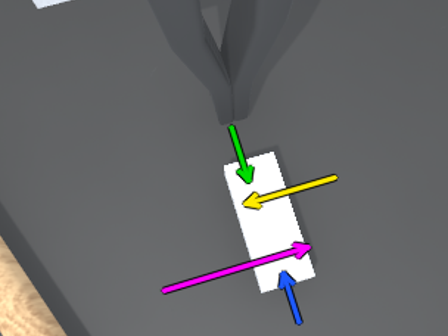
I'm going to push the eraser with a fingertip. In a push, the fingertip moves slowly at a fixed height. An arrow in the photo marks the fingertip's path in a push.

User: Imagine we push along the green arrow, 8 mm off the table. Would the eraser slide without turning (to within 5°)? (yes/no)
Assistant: yes
